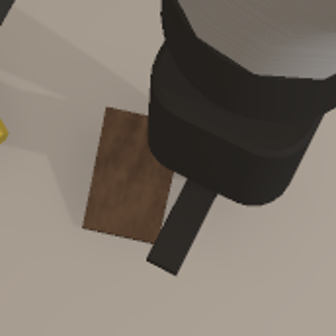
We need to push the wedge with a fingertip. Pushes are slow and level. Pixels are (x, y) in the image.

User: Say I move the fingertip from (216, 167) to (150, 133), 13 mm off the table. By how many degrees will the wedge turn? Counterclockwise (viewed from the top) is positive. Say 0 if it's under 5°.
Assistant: 34
